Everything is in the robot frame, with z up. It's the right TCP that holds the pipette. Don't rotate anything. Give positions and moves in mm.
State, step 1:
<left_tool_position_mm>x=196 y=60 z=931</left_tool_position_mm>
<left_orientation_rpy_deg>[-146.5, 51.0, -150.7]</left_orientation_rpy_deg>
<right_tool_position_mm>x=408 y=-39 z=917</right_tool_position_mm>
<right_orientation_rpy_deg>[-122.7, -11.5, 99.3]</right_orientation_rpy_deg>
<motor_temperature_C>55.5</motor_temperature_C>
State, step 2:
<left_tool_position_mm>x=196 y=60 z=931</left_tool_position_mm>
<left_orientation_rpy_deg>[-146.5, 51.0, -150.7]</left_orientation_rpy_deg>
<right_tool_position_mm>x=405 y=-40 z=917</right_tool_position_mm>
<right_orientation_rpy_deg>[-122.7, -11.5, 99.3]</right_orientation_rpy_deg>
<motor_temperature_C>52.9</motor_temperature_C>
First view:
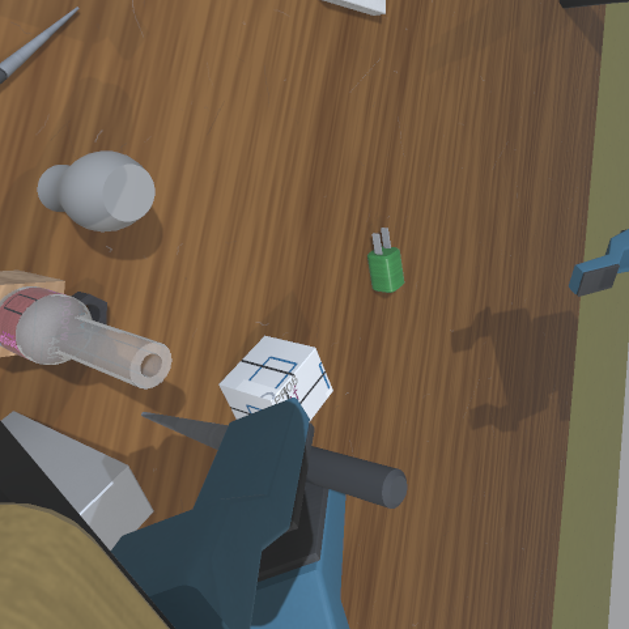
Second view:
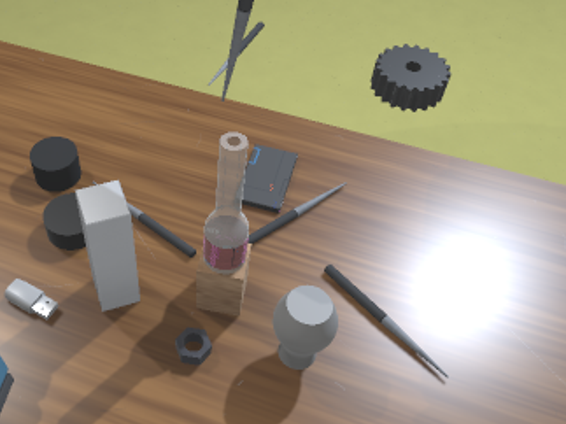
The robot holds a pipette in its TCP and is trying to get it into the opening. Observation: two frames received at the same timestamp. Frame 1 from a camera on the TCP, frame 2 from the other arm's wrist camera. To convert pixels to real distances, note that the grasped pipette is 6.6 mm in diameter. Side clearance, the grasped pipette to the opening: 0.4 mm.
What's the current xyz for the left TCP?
x=196 y=60 z=931
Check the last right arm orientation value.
[-122.7, -11.5, 99.3]
